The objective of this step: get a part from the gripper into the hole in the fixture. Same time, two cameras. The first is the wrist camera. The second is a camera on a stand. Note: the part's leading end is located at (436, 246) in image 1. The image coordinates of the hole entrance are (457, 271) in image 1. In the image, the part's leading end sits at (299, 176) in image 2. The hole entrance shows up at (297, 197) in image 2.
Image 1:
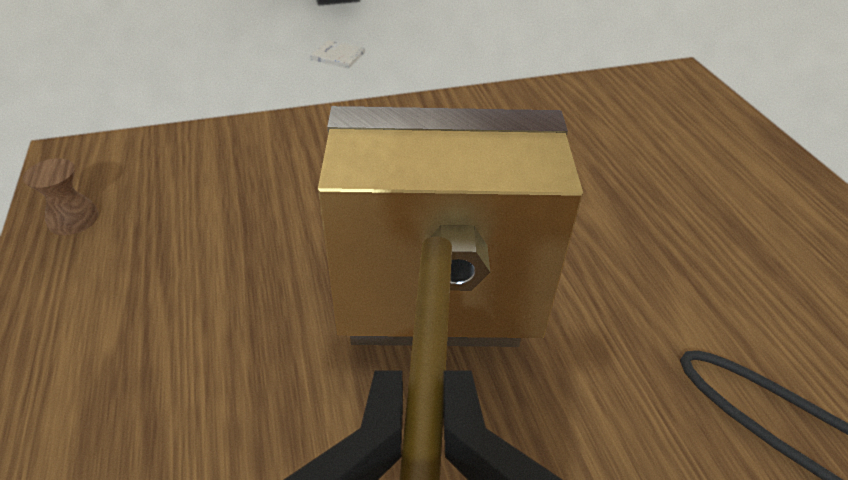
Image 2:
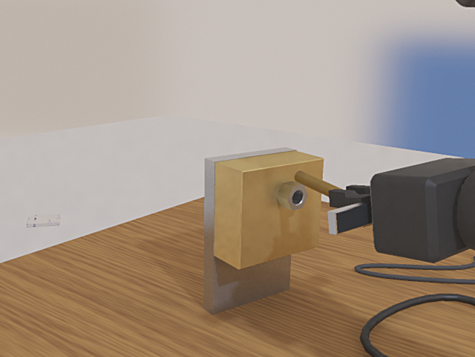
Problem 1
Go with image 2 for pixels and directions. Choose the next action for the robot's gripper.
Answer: Tilt the part's rear end 5 degrees up in the image and 2 degrees away from the camera, pivoting on its tip. Shift the part 15 mm down in the image and 14 mm away from the camera. Then push it straight in.
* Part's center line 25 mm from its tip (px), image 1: (431, 316)
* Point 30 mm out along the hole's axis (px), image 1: (461, 346)
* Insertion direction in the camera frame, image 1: [0.00, -0.70, 0.71]
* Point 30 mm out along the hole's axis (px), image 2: (326, 207)
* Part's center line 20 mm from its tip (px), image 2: (316, 184)
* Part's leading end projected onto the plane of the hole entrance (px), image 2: (291, 174)
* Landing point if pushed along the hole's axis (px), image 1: (436, 228)
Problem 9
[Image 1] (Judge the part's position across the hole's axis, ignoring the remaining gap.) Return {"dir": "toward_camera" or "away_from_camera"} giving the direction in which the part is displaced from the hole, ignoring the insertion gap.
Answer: {"dir": "toward_camera"}
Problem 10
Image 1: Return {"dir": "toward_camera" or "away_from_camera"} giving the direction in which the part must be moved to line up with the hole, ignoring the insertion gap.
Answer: {"dir": "away_from_camera"}
